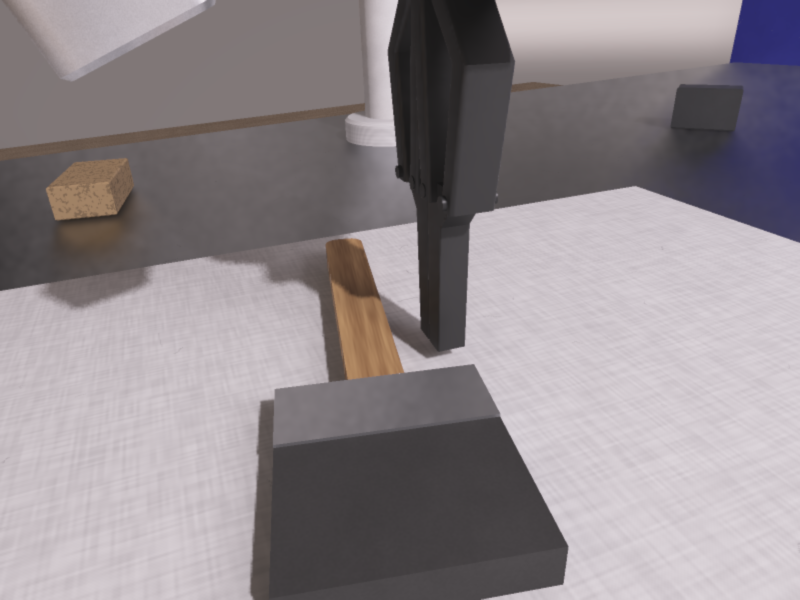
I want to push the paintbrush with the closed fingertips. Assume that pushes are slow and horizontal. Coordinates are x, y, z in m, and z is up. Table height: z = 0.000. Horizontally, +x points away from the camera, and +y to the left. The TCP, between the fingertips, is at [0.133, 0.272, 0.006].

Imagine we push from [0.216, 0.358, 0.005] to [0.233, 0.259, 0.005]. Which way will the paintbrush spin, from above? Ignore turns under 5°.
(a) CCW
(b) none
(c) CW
c
